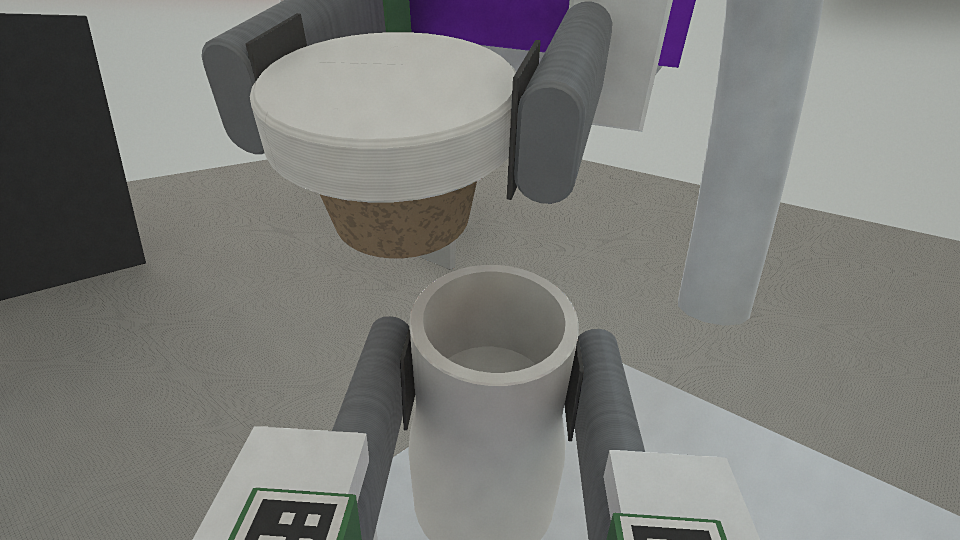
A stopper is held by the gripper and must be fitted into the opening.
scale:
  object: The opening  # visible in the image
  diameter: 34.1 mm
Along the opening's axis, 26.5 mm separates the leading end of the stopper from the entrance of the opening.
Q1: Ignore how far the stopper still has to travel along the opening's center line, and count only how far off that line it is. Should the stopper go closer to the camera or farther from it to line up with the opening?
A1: Closer
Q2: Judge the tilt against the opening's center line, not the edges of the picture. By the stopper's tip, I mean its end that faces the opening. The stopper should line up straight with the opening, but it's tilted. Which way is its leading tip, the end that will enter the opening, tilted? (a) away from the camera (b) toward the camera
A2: a
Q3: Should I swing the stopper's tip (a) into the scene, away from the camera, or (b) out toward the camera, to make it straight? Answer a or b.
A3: b
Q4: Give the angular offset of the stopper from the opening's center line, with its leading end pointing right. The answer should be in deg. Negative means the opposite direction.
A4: 1
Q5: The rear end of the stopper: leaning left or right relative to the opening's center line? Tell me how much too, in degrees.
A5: Left, 1°
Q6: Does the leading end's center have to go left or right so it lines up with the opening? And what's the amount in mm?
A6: Right, 20.4 mm
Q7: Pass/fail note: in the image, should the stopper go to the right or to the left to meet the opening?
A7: To the right
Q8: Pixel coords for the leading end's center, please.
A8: (402, 215)
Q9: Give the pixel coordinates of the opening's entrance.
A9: (494, 317)
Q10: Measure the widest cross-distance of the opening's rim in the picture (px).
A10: 142 px
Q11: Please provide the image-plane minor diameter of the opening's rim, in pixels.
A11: 100 px
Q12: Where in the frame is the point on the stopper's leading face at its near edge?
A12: (398, 258)
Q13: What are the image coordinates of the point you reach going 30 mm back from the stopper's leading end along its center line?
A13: (388, 77)
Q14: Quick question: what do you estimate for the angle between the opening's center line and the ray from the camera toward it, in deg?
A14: 45°
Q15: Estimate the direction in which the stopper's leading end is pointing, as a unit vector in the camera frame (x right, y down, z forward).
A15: [-0.01, 0.74, 0.67]
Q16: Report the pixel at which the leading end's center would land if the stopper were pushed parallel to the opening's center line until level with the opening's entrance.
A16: (409, 305)
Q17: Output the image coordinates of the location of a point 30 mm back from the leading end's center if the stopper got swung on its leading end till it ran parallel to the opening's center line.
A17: (391, 75)
